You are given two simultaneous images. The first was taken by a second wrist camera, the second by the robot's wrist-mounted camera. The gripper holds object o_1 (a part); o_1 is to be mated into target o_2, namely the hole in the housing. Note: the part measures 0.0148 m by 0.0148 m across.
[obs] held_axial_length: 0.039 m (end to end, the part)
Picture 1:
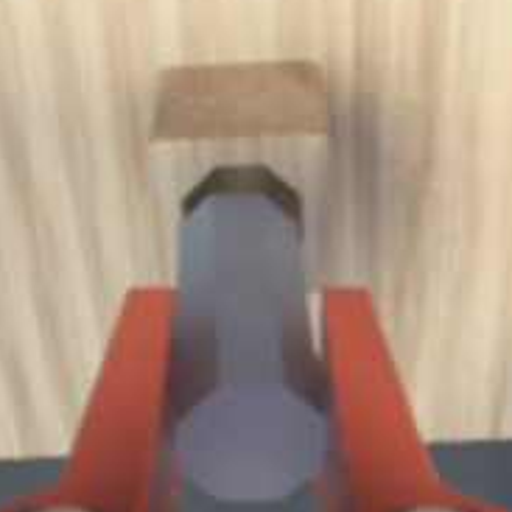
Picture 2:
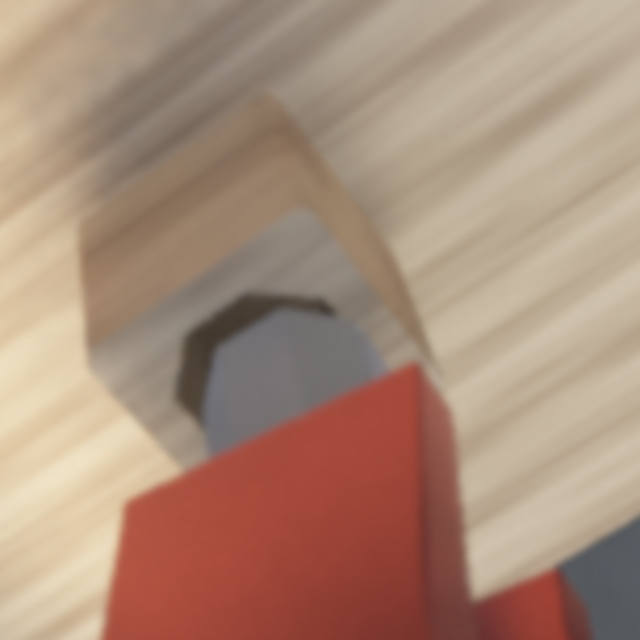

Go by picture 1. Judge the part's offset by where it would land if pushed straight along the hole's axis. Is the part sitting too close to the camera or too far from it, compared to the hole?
Too far
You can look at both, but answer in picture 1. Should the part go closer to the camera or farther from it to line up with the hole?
Closer
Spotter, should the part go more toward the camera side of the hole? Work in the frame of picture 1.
Yes
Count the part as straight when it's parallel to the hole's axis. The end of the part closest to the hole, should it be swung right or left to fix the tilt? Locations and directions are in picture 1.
It should be swung right.
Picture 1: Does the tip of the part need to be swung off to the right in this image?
Yes.
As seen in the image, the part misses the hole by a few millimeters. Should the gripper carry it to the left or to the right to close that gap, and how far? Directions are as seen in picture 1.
To the right, 1 mm
